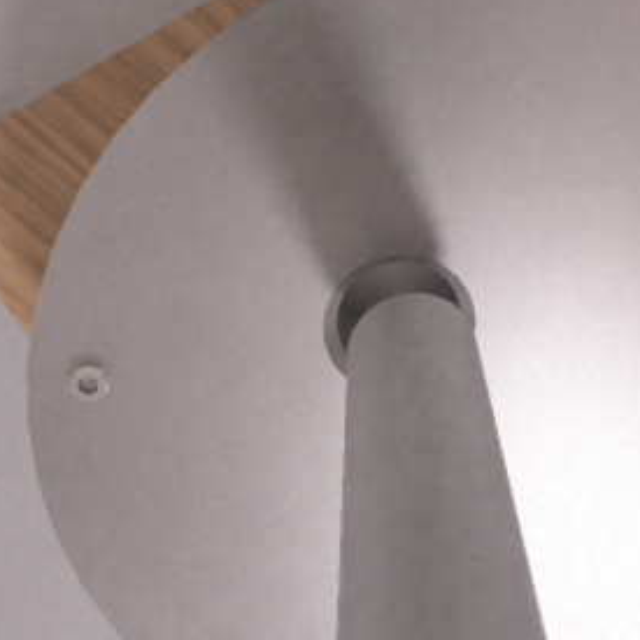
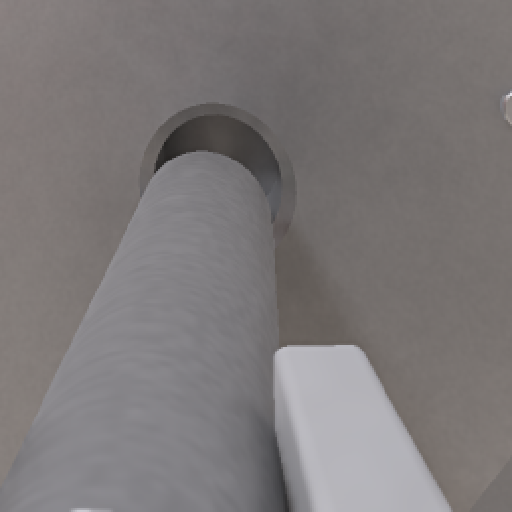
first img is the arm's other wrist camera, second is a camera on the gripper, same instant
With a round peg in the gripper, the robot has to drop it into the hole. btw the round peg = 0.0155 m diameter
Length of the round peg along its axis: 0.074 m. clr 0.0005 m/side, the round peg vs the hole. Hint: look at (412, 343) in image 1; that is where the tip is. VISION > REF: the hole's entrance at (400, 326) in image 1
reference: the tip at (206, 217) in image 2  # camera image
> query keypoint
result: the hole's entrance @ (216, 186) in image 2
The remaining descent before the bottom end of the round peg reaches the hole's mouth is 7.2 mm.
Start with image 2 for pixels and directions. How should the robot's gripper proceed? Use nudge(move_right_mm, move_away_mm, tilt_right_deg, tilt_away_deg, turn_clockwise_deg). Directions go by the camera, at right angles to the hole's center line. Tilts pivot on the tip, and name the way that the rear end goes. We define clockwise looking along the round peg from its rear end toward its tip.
nudge(0.6, -1.7, 0, 2, 0)
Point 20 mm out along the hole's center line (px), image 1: (408, 414)
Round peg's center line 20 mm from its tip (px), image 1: (422, 450)
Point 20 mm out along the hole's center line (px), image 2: (208, 242)
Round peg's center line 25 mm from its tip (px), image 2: (191, 295)
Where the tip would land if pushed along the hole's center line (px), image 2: (209, 198)
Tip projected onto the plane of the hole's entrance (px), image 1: (408, 316)
